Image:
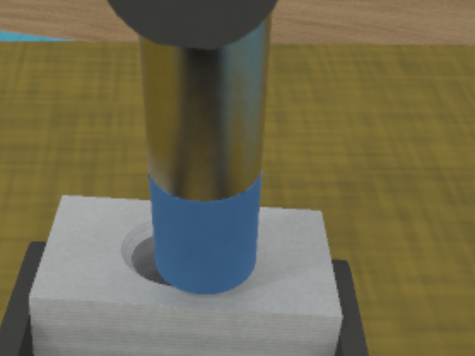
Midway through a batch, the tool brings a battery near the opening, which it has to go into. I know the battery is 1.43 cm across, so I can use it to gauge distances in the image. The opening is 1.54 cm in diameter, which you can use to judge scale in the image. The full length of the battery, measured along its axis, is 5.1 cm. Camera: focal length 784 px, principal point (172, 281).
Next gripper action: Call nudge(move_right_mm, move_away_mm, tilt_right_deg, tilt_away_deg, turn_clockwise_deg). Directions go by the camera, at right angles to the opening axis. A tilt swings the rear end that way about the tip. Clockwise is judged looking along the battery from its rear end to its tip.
nudge(-3.2, 4.8, 3, 12, 0)
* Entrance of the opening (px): (183, 249)
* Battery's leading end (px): (205, 258)
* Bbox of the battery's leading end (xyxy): [155, 223, 255, 296]
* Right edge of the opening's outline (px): (235, 253)
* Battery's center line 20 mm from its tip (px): (204, 145)
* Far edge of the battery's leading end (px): (206, 223)
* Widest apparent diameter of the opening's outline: 104 px
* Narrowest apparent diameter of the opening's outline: 58 px
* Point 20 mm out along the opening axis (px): (190, 124)
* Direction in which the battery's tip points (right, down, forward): [0.03, 0.67, 0.75]
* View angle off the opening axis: 56°
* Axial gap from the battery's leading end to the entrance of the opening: 0.0021 m
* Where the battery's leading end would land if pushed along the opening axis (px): (204, 270)
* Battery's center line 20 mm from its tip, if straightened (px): (215, 127)
